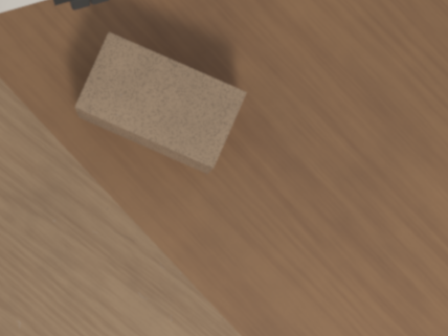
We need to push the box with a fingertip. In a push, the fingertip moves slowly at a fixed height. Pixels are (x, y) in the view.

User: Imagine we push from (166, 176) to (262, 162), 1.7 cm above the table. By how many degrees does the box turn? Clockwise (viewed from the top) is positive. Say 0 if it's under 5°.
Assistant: -14

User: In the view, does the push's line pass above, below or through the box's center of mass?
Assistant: Below it

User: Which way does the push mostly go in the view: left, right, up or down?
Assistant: right
